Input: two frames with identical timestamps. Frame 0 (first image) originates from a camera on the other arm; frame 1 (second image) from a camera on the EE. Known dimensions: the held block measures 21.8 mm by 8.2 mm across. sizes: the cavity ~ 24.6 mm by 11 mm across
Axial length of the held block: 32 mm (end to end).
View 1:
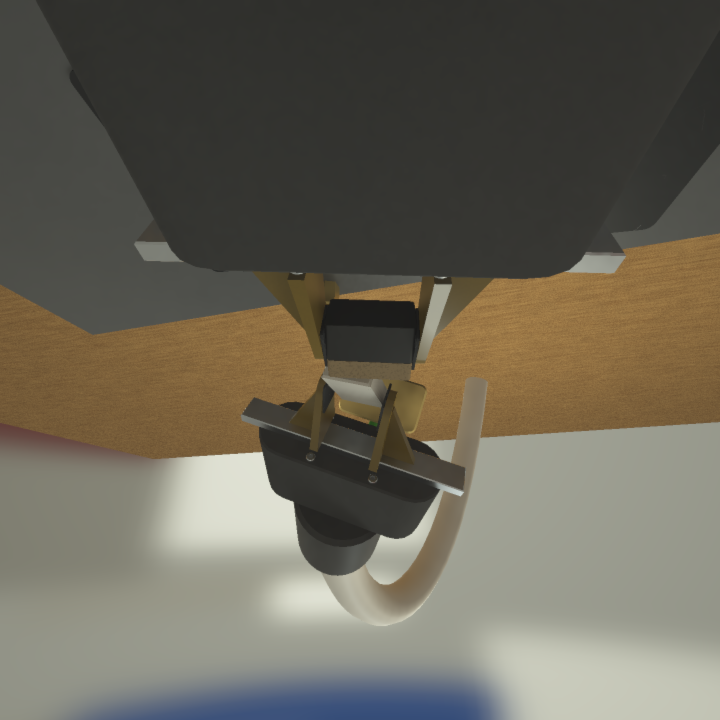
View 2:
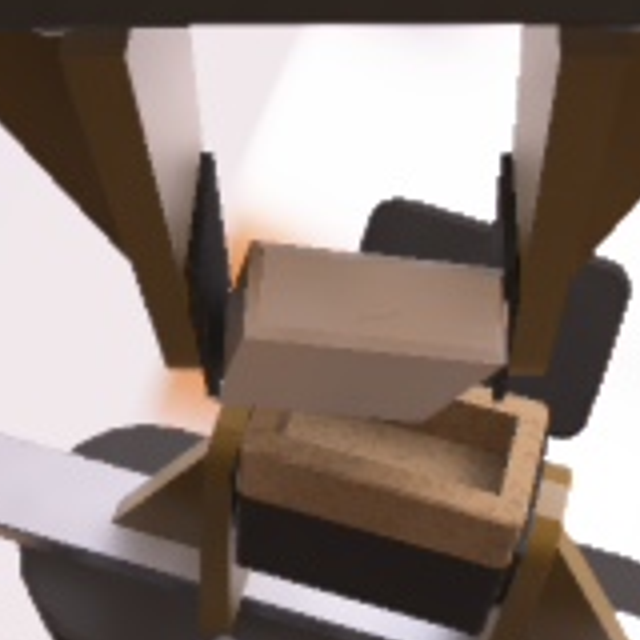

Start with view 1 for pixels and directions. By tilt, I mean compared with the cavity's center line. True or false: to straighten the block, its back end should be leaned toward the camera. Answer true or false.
true
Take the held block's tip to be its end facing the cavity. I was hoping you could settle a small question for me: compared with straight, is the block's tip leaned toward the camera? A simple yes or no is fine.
Yes
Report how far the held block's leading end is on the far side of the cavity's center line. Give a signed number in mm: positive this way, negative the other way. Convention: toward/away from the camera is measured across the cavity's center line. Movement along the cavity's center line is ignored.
+2
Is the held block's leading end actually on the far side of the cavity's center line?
yes
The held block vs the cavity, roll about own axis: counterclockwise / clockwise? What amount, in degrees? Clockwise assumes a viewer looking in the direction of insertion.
counterclockwise, 15°
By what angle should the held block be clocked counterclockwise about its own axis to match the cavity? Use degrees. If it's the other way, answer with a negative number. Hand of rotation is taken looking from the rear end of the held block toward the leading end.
-15
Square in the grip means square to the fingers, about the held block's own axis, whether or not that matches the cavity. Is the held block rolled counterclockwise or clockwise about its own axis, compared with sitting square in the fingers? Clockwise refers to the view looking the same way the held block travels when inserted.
clockwise
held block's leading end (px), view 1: [347, 372]
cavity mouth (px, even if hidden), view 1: [370, 364]
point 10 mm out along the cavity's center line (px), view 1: [369, 382]
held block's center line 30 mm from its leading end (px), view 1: [364, 395]
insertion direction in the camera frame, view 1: [-0.01, -0.76, -0.65]
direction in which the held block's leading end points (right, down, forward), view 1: [-0.25, -0.41, -0.88]
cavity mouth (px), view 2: [398, 424]
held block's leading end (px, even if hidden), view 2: [318, 375]
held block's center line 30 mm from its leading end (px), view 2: [376, 305]
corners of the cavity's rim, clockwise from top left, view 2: [303, 356], [519, 416], [500, 496], [273, 432]
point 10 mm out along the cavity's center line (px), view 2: [410, 365]
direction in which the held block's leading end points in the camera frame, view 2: [-0.16, 0.20, 0.97]
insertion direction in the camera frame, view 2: [-0.08, 0.64, 0.77]
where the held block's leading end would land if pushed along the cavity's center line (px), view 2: [314, 407]
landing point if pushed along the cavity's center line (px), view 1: [347, 361]
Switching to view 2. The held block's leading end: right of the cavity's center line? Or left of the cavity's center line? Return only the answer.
left
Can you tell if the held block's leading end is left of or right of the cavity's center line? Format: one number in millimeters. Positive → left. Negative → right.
+9
